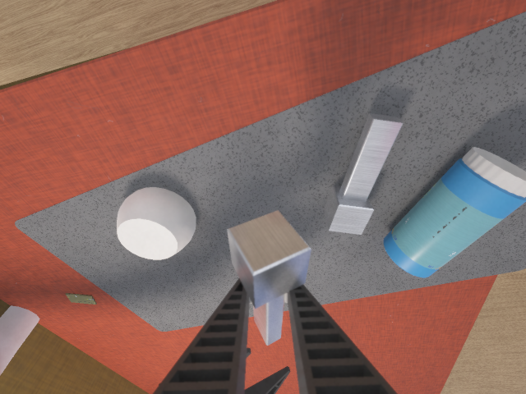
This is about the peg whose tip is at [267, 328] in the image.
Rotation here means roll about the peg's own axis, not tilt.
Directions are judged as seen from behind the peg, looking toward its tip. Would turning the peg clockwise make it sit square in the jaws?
Yes
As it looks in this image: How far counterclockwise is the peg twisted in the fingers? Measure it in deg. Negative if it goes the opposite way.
27
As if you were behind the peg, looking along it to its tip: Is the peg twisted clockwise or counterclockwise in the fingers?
Counterclockwise
